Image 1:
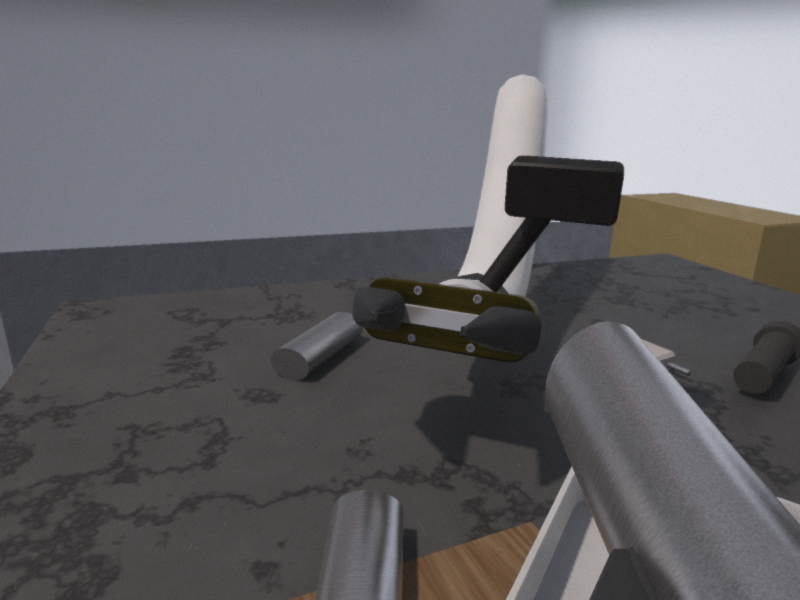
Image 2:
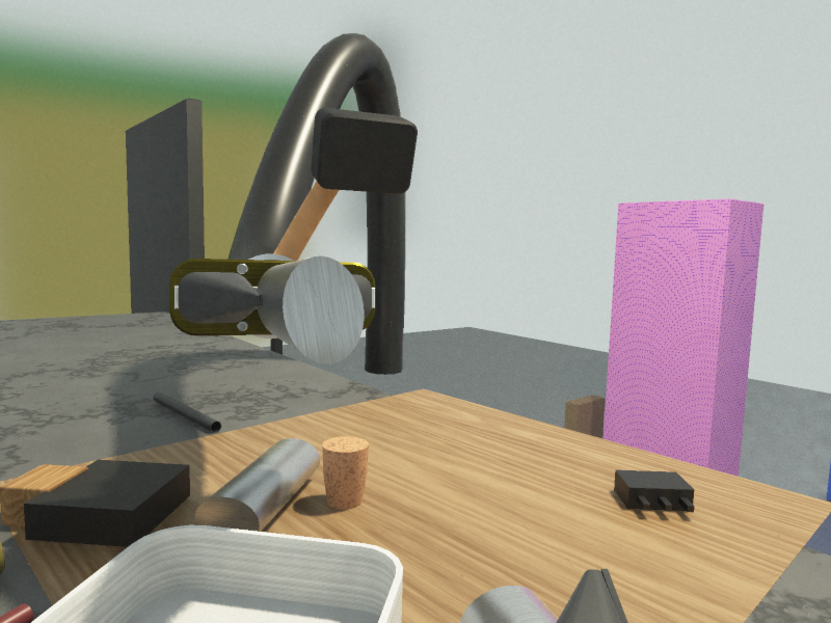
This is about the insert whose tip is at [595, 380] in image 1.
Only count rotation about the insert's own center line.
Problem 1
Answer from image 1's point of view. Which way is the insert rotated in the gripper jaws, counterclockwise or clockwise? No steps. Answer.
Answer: Clockwise

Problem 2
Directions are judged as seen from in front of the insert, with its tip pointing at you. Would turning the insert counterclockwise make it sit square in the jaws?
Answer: No

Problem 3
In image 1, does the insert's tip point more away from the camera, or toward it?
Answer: Away

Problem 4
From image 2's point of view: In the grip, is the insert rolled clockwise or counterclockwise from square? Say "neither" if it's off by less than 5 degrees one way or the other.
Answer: Counterclockwise
